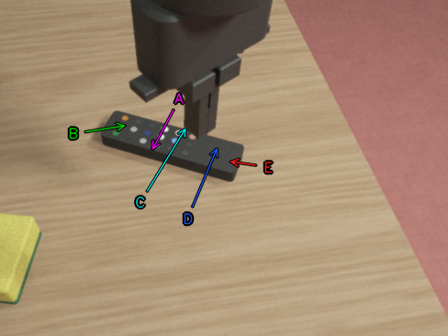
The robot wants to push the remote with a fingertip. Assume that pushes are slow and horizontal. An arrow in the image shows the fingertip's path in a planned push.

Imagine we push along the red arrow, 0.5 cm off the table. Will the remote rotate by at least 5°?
No.
